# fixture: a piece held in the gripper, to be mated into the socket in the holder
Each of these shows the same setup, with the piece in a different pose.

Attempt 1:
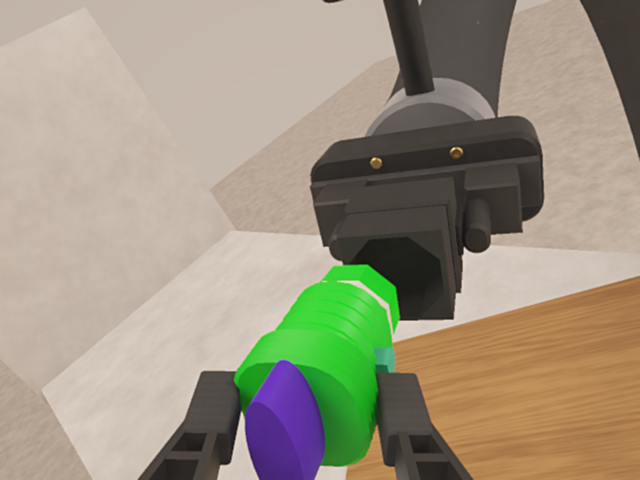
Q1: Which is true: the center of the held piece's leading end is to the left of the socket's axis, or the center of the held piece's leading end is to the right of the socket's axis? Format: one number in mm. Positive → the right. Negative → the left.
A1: -9
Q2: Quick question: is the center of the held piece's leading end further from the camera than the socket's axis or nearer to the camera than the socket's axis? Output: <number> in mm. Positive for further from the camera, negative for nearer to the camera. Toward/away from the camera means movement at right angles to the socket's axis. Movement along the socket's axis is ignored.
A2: 5
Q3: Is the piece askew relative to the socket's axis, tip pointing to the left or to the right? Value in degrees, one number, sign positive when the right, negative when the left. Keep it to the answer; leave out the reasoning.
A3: 4
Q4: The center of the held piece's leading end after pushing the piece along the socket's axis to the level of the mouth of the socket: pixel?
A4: x=364, y=282
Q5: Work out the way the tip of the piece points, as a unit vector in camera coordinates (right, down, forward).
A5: [0.33, -0.42, 0.84]
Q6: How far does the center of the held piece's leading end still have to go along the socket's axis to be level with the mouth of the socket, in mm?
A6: 10 mm

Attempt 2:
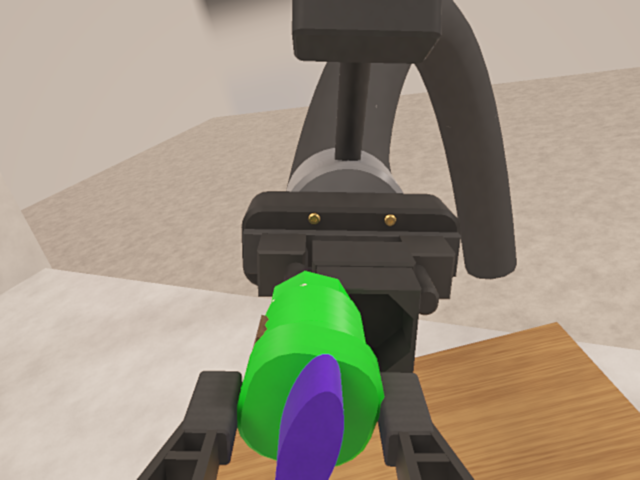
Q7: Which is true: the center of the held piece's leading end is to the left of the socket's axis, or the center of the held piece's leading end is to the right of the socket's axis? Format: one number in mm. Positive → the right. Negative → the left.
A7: -17
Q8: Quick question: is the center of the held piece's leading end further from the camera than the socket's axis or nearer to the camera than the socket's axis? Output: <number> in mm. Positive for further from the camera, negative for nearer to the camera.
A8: -11
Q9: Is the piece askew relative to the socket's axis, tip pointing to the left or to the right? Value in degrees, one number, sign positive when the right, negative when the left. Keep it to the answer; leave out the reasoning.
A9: 0
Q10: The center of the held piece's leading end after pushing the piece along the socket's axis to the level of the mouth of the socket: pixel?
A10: x=310, y=308
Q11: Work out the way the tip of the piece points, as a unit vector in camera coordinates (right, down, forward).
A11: [-0.01, -0.33, 0.94]
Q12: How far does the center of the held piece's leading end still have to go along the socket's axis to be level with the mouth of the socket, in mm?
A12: 1 mm

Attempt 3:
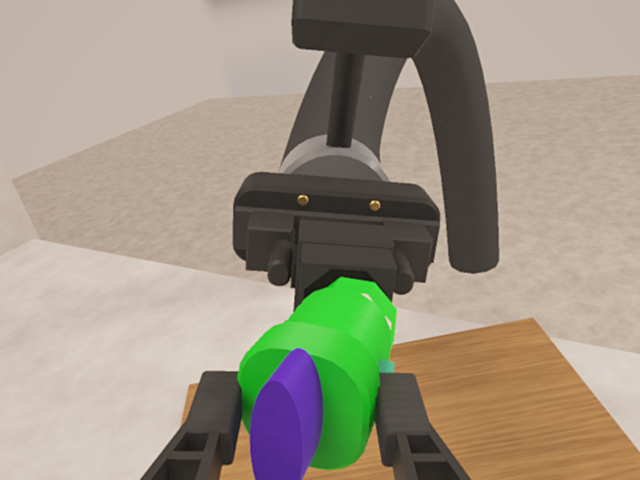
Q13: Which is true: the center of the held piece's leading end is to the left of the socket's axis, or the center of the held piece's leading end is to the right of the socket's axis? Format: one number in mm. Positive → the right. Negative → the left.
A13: 3
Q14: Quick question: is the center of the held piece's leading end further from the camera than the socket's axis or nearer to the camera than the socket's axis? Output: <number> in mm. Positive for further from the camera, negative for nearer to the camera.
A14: -6
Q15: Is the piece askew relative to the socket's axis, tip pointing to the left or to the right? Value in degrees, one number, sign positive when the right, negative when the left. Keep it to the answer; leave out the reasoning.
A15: 19
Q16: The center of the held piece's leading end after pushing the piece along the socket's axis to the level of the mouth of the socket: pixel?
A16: x=352, y=290
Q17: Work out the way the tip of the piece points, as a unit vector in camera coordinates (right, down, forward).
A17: [0.32, -0.29, 0.90]
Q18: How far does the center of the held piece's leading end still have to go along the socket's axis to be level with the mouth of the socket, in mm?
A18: 17 mm

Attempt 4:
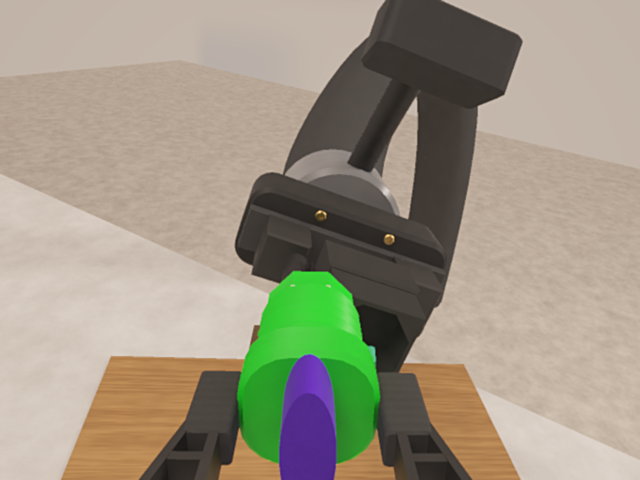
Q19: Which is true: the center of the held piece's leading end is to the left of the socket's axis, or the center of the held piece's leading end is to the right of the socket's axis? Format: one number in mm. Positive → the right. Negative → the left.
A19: -15
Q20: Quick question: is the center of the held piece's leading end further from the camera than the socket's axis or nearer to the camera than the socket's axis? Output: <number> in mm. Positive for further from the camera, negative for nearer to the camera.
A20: -20
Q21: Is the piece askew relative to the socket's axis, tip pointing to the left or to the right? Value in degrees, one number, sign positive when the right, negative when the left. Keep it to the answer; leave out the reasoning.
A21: 2
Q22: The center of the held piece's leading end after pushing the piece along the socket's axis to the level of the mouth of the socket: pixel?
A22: x=309, y=298
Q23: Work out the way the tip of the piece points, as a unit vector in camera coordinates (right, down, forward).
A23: [-0.01, -0.36, 0.93]
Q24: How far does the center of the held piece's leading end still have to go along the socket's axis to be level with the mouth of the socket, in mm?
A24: 5 mm
